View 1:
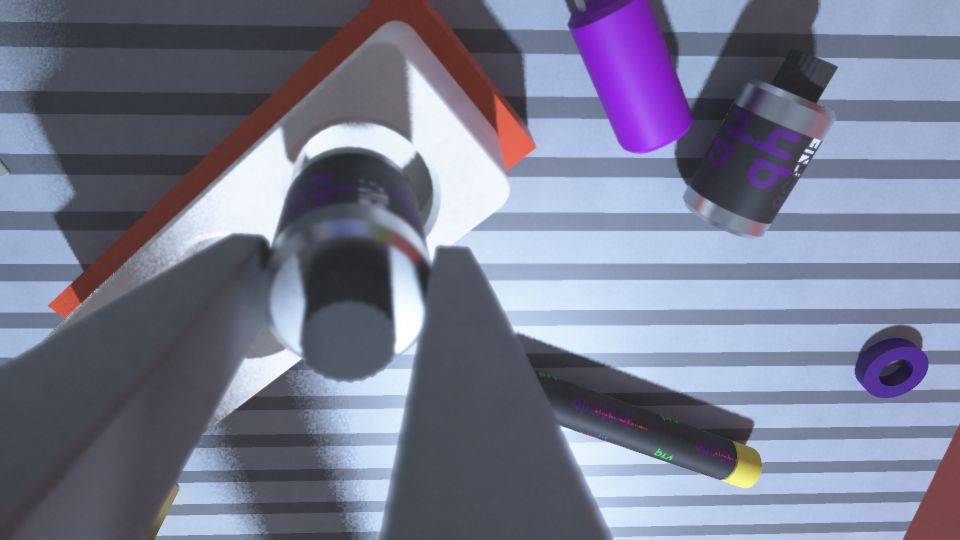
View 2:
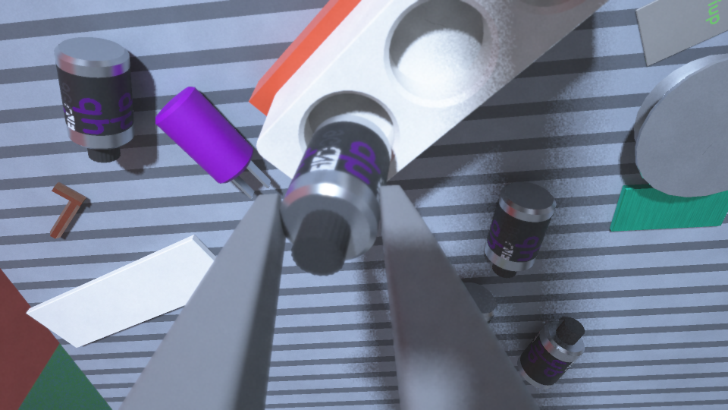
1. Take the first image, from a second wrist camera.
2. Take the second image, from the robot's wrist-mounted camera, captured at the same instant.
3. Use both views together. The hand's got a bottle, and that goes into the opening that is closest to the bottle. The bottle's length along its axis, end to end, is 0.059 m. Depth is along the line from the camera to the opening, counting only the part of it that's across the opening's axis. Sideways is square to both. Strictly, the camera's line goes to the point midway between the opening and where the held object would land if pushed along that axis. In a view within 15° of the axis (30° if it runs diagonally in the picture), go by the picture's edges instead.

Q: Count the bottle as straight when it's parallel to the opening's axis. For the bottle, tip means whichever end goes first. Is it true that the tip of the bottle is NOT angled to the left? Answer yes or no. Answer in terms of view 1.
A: no
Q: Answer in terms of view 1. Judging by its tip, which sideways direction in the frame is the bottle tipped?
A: Left
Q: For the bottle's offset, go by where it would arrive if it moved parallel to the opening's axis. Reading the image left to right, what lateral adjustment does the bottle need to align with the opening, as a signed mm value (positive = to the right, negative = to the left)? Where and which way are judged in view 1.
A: +1.1 mm
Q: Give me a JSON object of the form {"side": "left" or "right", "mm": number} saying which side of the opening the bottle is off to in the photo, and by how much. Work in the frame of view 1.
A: {"side": "left", "mm": 1.1}
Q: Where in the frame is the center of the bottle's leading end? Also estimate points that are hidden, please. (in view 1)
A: x=352, y=206
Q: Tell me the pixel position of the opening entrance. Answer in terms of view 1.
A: x=361, y=195
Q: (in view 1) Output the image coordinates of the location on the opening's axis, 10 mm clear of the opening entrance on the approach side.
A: x=356, y=210
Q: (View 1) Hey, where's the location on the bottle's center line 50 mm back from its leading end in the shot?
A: x=350, y=313
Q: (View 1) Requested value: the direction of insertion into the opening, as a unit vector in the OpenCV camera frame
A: [-0.04, -0.46, 0.89]
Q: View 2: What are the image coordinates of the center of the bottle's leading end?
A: x=351, y=148
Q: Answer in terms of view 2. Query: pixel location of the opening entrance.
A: x=349, y=138
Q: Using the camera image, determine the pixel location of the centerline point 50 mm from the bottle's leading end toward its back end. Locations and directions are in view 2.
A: x=324, y=235
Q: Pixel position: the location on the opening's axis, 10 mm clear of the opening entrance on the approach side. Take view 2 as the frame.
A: x=348, y=151
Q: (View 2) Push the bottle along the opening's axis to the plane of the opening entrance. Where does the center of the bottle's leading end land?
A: x=352, y=138
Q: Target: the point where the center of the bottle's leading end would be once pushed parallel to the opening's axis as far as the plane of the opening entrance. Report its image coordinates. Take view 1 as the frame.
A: x=357, y=194
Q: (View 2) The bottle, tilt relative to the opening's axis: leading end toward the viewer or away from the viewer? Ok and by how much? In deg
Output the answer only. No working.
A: toward, 1°
